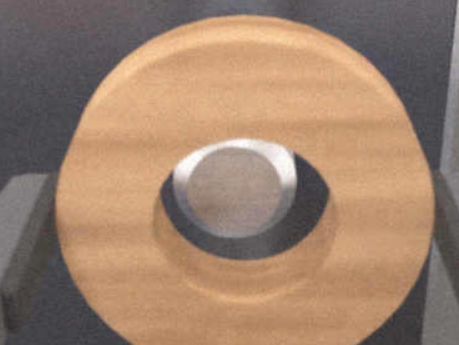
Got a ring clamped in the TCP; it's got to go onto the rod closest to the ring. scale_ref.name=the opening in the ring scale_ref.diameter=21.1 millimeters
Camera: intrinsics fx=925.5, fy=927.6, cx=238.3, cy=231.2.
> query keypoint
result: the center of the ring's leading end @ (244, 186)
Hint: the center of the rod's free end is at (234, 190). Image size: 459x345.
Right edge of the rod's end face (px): (282, 190)
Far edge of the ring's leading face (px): (243, 330)
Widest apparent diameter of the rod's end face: 95 px
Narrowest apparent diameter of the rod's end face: 85 px
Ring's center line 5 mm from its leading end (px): (244, 205)
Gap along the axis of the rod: 9.4 mm
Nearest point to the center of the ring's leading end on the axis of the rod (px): (234, 223)
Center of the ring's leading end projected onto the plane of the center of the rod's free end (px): (244, 155)

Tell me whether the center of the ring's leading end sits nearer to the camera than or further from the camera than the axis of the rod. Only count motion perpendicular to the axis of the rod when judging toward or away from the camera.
Nearer

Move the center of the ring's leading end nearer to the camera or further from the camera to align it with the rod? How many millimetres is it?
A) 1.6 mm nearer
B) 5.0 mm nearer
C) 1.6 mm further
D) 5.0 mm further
D
